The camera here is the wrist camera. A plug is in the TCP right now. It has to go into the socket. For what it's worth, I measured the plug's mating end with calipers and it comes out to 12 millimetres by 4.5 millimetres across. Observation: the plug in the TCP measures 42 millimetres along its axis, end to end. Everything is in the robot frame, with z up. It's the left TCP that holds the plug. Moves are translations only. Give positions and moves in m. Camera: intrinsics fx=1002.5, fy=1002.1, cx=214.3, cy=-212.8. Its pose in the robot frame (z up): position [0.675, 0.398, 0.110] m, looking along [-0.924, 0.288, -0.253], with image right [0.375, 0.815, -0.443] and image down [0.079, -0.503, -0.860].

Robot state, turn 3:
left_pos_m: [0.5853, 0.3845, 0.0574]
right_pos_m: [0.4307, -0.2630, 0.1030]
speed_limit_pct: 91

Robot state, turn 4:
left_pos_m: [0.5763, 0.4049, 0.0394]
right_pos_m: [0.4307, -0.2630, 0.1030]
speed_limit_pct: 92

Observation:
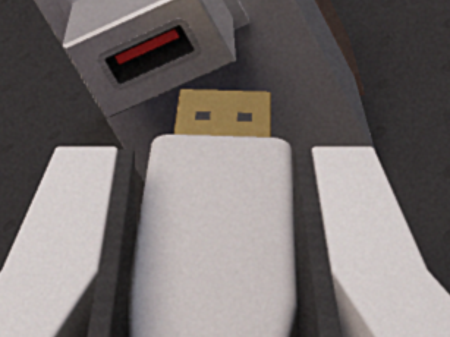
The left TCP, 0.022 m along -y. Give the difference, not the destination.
[0.0000, -0.0220, 0.0000]
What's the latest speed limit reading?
92%
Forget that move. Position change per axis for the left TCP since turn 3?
[-0.0090, 0.0204, -0.0180]
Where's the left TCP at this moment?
[0.5763, 0.4049, 0.0394]
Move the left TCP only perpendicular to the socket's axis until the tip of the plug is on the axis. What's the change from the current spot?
[-0.0037, -0.0085, 0.0050]
